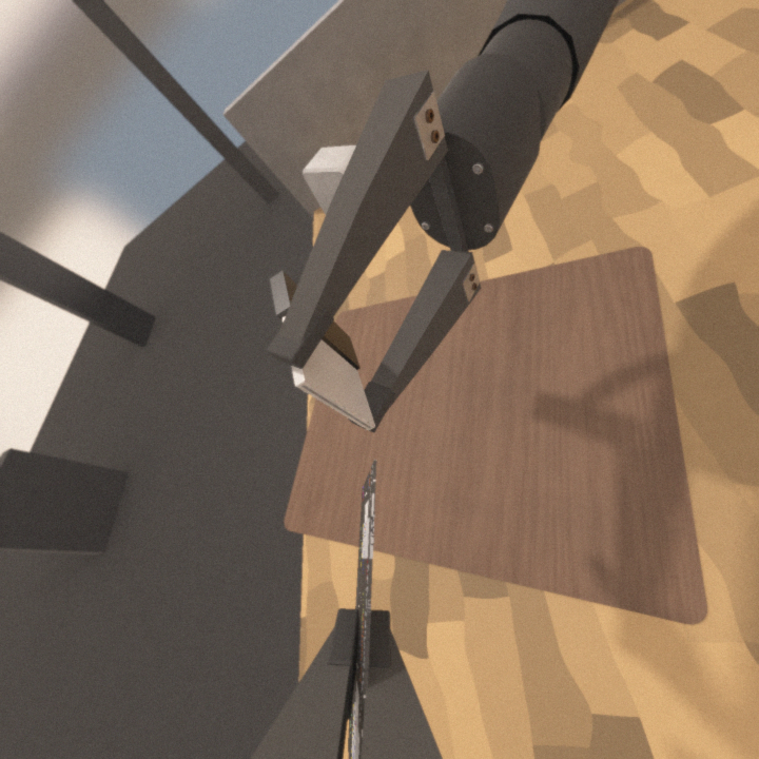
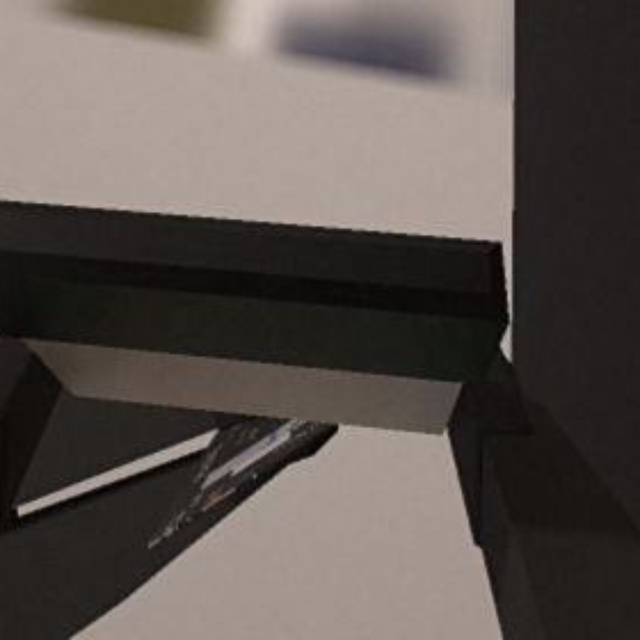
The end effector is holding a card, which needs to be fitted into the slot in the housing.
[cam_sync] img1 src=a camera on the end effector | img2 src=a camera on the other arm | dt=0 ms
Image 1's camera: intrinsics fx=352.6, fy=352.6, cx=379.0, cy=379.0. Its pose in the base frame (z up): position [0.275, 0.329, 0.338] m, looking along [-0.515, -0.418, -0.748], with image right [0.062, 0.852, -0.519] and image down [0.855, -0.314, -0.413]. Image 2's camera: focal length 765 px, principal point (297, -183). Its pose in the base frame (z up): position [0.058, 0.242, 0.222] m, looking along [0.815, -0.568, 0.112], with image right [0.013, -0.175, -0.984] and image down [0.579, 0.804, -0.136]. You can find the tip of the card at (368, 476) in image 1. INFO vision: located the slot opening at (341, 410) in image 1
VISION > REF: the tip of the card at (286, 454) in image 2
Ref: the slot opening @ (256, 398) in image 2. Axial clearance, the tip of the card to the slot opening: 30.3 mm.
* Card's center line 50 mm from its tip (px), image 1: (360, 634)
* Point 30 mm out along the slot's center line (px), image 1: (359, 476)
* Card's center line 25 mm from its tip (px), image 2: (293, 424)
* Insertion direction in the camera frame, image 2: [-0.04, -0.75, -0.66]
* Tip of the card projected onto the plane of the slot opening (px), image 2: (276, 415)
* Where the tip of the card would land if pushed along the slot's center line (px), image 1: (349, 410)
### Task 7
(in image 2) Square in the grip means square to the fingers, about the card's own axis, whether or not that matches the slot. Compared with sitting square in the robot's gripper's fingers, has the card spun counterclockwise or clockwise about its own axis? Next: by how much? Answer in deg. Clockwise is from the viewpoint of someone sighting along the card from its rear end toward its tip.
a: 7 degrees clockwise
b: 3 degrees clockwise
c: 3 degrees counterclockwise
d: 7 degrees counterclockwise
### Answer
a
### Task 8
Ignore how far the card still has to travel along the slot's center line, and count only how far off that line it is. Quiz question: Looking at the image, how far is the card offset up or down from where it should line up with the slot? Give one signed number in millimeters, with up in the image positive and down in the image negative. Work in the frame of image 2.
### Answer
-2.2 mm
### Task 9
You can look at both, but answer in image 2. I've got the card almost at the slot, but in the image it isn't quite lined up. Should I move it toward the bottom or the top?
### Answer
top
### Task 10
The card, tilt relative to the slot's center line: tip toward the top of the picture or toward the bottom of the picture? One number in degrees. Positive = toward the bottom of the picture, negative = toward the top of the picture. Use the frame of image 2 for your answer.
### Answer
20
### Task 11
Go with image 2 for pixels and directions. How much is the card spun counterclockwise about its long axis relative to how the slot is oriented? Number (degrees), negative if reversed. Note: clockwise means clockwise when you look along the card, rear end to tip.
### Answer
-32
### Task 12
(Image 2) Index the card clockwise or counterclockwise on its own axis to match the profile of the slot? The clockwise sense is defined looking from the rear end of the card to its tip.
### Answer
Counterclockwise
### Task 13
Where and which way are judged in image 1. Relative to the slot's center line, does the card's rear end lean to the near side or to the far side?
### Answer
Far side
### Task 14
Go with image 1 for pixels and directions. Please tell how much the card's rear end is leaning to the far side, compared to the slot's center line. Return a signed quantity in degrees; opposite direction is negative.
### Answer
7
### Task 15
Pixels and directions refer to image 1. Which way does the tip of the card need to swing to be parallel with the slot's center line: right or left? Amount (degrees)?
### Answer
Left, 19 degrees
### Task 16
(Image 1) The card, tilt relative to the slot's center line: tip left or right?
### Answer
Right
